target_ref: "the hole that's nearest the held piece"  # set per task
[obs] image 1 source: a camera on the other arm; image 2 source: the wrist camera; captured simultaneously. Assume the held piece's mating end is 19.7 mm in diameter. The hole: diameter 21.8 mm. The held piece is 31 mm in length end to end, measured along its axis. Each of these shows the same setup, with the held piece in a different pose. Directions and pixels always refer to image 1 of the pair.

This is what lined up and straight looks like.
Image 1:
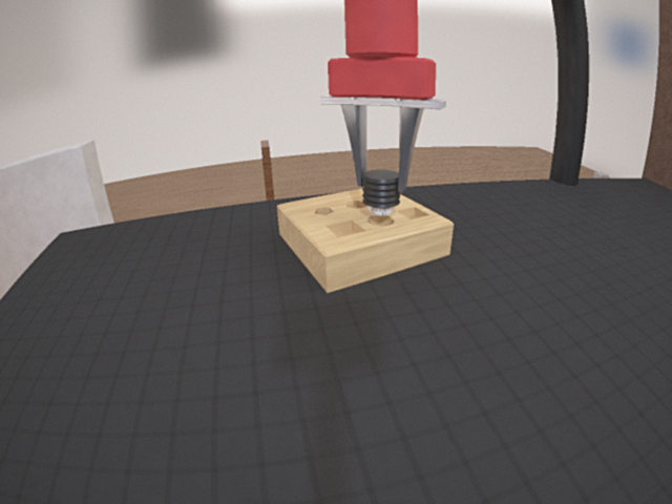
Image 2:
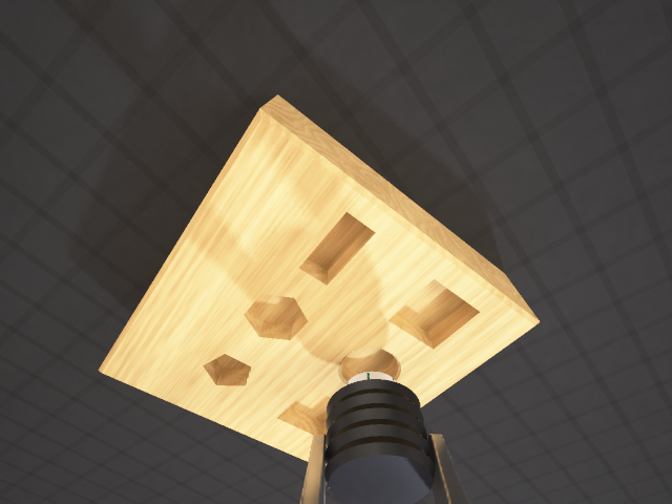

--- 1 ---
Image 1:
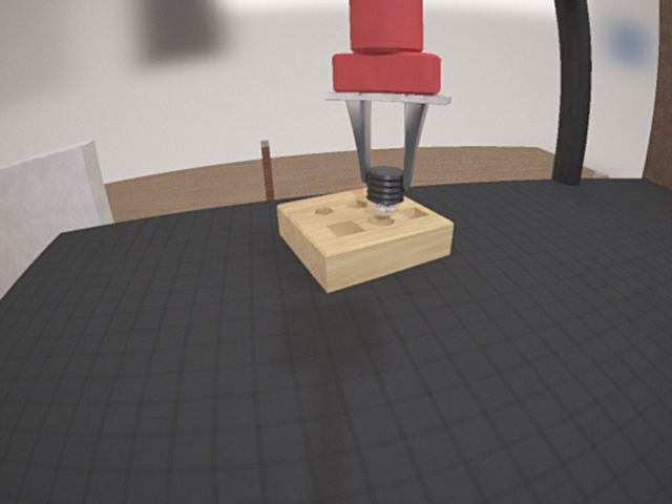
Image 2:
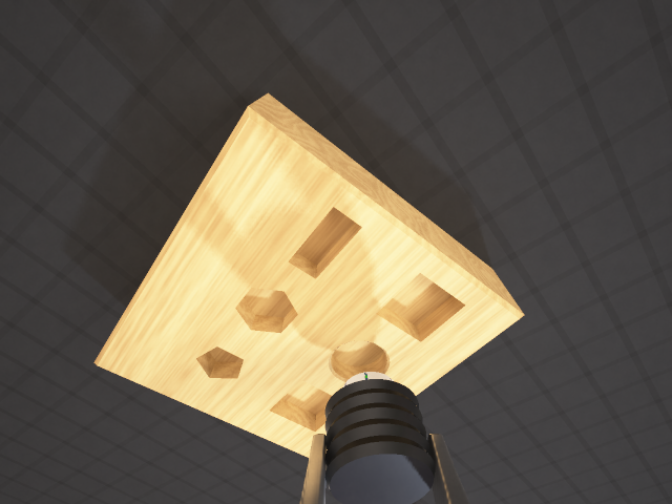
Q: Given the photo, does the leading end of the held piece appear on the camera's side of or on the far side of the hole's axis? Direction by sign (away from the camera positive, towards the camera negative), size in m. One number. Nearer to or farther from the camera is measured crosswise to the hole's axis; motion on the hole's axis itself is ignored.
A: -0.0012
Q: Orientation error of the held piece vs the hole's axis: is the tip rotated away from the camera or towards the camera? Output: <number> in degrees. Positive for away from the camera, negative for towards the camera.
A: 0.1
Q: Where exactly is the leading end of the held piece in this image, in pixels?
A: (384, 207)
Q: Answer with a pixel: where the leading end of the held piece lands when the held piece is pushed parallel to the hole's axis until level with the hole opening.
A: (384, 220)

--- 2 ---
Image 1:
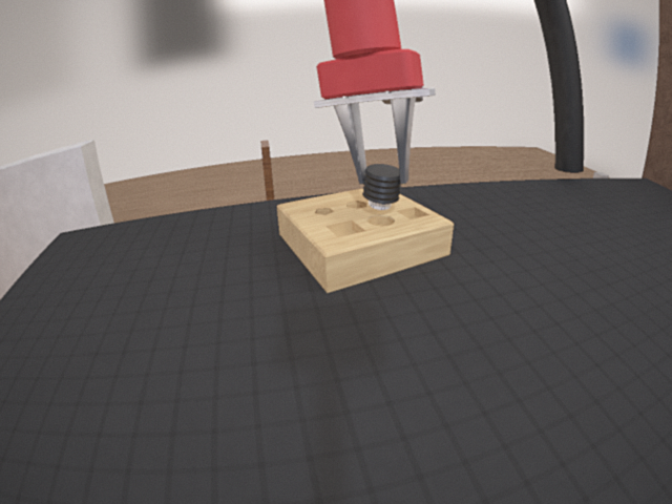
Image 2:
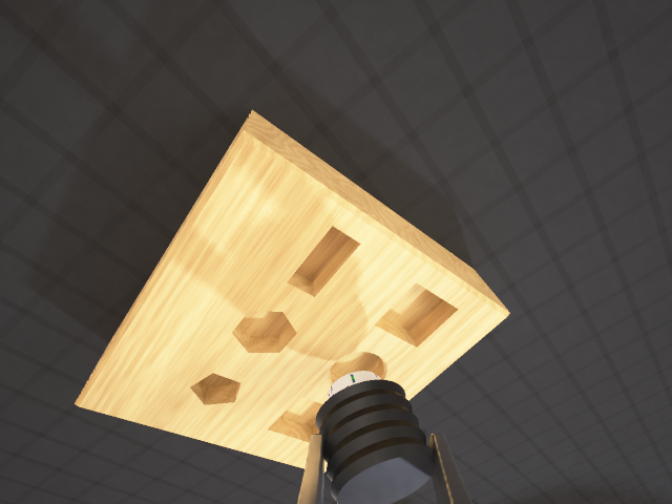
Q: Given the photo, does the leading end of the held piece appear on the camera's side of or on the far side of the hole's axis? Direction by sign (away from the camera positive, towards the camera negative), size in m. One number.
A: 0.0069
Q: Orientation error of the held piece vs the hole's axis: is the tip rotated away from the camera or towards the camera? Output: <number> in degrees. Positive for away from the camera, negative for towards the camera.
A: 5.5
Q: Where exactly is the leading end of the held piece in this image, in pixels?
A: (379, 204)
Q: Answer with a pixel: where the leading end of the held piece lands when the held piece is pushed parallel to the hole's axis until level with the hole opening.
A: (379, 216)

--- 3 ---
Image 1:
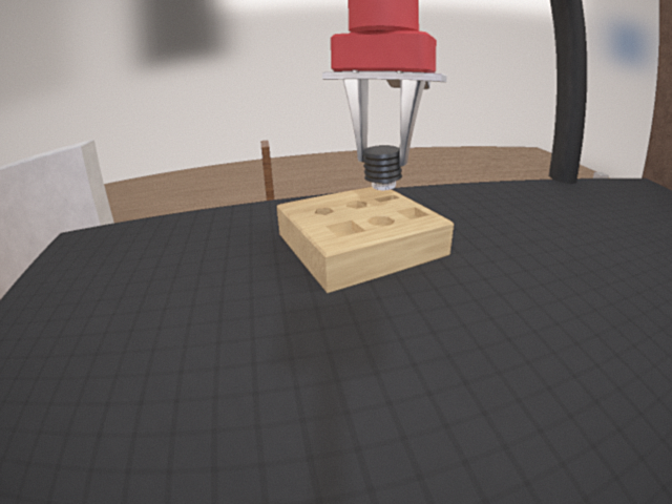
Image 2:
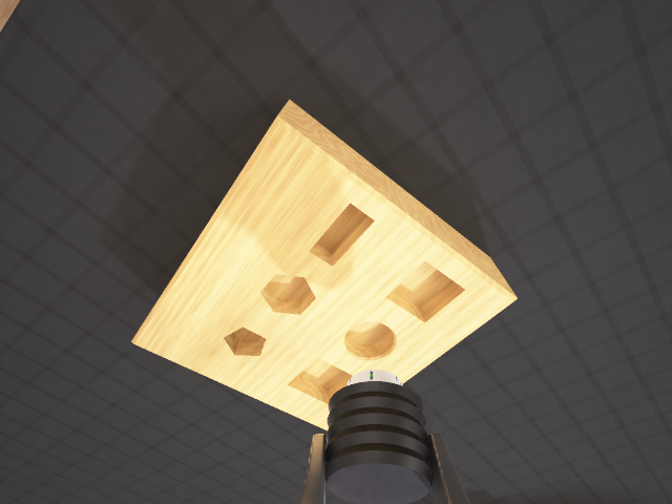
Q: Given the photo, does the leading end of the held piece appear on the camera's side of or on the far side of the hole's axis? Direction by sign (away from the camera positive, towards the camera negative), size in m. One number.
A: 0.0071
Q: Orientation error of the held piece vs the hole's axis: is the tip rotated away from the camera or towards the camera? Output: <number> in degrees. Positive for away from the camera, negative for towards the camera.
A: 3.3
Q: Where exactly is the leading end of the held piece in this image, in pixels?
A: (383, 186)
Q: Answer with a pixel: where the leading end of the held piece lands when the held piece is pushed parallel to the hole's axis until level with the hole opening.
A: (383, 216)

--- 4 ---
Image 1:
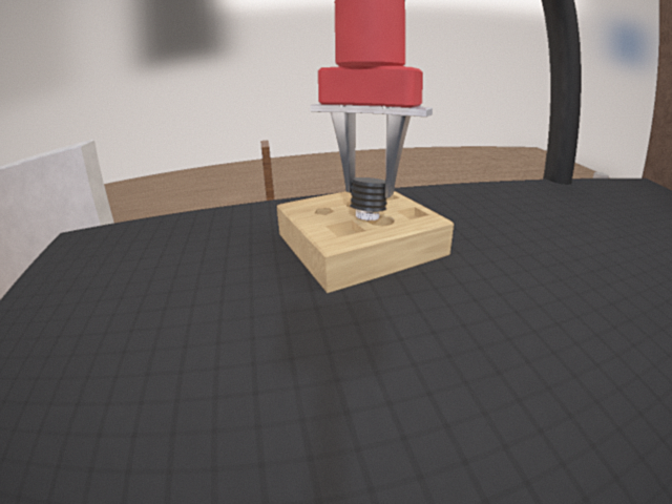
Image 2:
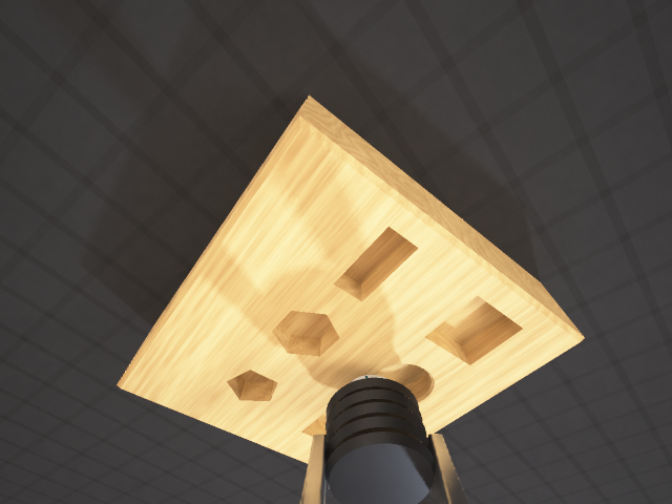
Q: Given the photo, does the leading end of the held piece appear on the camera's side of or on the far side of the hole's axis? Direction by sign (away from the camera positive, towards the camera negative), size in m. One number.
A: 0.0015
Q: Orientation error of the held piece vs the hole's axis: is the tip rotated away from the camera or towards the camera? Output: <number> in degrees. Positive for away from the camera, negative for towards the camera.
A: -9.0
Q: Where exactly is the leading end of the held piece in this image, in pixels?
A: (367, 217)
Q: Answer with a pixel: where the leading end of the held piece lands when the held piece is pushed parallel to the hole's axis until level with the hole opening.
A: (367, 219)

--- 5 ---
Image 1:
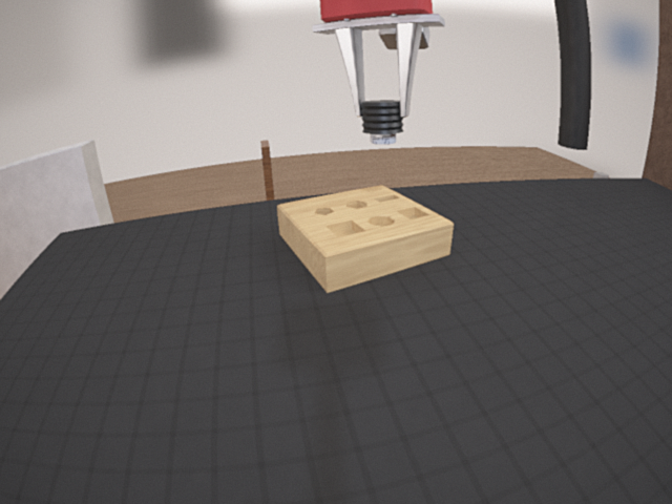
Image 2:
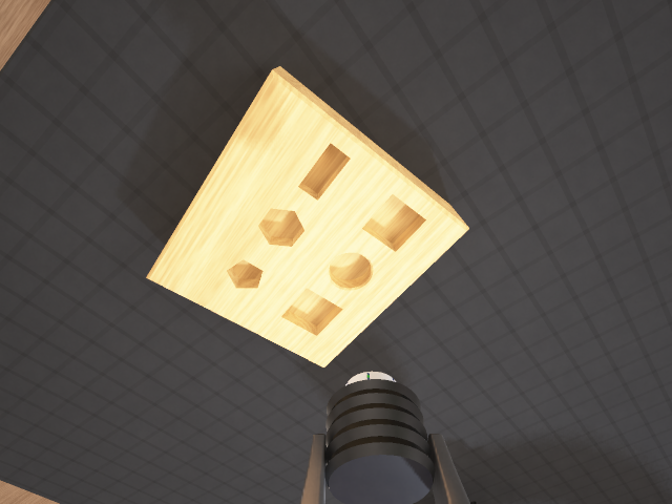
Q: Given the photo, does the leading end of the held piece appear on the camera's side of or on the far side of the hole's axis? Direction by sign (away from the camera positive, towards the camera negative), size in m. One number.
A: -0.0065
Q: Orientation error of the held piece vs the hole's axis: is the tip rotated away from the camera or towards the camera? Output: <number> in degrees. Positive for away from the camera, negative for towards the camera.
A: -0.8
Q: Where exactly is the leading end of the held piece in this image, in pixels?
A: (383, 142)
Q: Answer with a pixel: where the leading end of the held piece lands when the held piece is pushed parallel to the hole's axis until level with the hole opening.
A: (381, 223)
